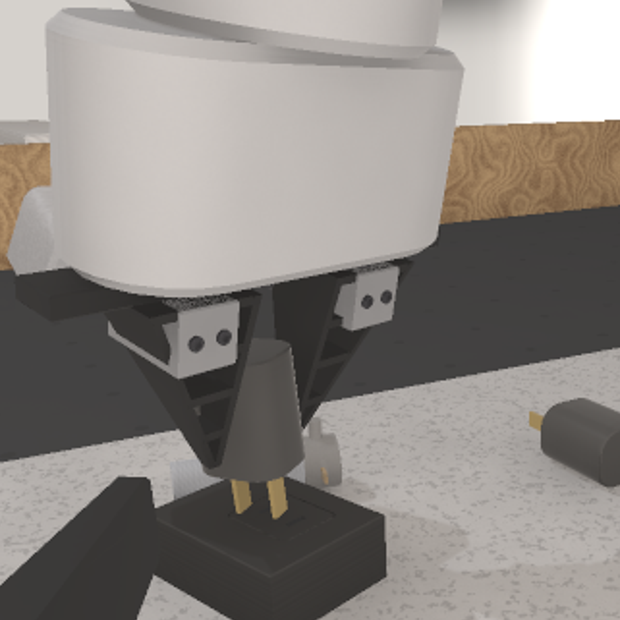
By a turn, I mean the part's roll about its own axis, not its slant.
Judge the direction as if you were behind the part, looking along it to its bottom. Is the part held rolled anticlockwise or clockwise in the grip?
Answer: anticlockwise

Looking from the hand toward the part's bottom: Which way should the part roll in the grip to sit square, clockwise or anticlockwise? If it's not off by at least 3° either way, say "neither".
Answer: clockwise
